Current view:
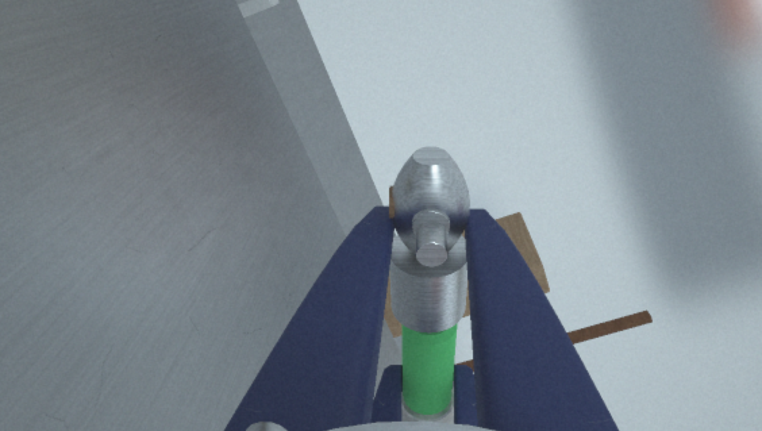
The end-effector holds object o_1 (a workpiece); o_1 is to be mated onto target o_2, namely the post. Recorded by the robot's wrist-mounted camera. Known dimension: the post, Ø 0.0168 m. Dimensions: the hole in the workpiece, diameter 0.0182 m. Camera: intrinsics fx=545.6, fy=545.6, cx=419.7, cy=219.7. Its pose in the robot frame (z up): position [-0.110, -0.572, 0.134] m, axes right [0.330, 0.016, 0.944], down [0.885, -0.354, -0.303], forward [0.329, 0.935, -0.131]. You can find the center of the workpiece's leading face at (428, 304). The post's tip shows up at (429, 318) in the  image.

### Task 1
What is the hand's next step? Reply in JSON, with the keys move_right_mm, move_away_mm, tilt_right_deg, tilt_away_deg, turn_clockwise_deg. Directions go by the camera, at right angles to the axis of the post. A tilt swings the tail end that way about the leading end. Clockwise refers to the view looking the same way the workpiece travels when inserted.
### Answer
{"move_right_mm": 0.5, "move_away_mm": 0.0, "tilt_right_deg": 0, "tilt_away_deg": 0, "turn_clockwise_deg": 0}

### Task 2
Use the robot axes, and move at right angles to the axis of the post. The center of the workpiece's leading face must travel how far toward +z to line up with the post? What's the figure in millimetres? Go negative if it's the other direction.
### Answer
0

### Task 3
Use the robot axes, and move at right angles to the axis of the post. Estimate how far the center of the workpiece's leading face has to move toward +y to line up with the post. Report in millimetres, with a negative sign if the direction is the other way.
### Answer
0

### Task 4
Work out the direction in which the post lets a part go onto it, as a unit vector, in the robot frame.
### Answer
[0.90, 0.30, -0.33]

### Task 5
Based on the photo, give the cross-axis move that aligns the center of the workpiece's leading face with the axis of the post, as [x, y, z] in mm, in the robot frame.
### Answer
[0.2, 0.0, 0.4]

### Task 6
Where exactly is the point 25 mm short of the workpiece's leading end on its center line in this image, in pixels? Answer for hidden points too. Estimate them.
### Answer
(429, 239)

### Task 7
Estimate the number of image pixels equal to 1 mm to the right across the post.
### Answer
3.3

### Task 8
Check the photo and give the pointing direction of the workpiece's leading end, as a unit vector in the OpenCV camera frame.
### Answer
[0.00, 0.79, 0.62]

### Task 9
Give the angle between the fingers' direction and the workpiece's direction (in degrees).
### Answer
82.7

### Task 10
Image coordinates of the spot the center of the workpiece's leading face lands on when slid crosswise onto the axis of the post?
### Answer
(430, 304)

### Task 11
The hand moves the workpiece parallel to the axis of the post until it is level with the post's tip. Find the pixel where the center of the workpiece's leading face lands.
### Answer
(428, 318)
